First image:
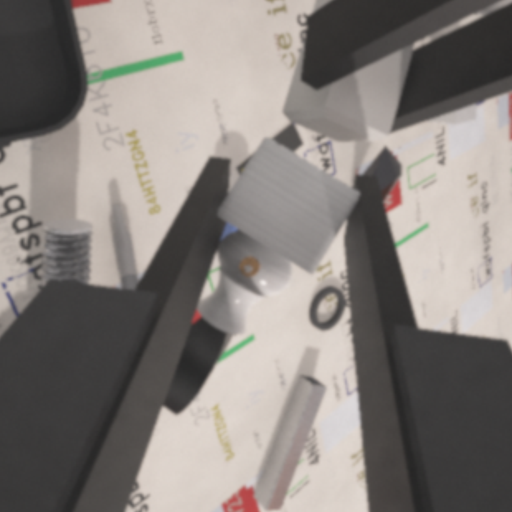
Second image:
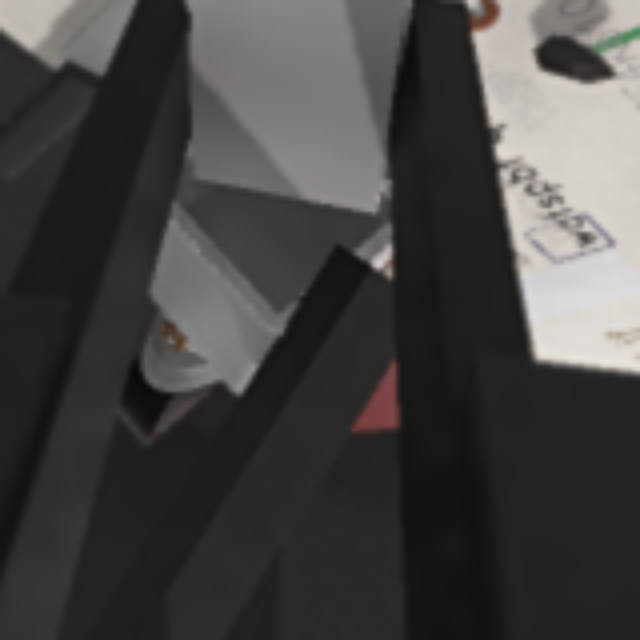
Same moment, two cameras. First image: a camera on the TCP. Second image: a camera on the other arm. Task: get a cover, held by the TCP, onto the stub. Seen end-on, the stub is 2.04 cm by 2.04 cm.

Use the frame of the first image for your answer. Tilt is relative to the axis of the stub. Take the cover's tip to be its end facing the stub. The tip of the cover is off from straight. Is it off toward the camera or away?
away
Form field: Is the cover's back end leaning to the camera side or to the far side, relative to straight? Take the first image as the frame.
The back end leans 2° to the camera side.
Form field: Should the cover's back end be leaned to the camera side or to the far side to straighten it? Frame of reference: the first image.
The back end should be leaned 2° to the far side.
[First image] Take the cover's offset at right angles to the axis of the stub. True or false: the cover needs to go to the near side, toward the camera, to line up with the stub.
False
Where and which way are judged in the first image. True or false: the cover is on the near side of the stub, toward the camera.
True
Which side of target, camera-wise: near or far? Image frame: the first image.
Near.
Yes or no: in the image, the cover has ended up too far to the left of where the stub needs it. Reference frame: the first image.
Yes
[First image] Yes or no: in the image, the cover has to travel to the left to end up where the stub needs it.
No
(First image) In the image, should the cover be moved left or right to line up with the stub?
Right
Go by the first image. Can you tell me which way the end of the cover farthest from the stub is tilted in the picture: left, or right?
Left
